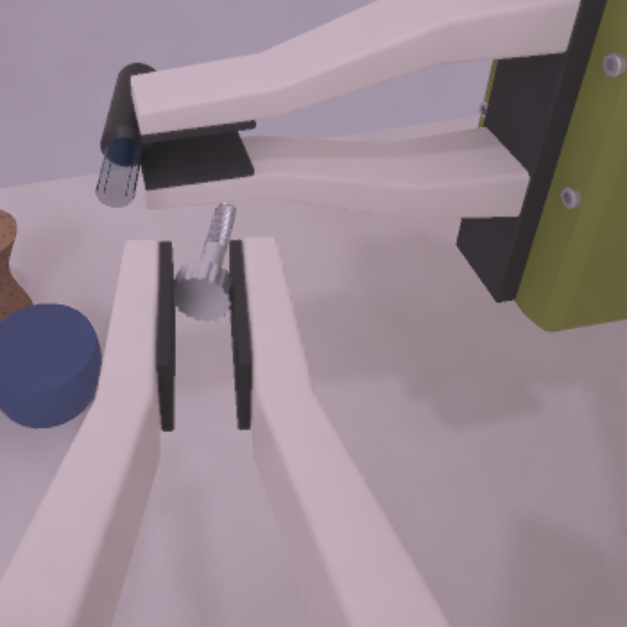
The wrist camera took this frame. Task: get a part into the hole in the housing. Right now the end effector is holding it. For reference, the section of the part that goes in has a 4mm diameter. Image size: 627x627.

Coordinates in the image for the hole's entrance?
(115, 192)

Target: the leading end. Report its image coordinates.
(226, 209)

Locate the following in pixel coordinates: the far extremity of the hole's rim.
(114, 201)

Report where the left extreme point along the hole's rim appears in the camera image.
(103, 191)

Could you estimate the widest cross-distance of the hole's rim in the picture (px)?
23 px

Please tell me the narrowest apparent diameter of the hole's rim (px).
18 px

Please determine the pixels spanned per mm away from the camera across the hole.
3.9

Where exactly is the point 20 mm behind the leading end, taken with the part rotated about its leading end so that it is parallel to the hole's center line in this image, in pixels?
(224, 291)

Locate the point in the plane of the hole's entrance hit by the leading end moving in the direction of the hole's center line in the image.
(226, 174)

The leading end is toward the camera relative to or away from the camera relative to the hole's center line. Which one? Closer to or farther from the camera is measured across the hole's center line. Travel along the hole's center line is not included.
Toward

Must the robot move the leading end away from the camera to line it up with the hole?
Yes

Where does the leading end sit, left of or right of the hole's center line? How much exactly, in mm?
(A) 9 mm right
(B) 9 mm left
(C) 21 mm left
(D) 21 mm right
D

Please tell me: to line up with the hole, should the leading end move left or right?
Left

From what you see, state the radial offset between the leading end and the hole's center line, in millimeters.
23 mm
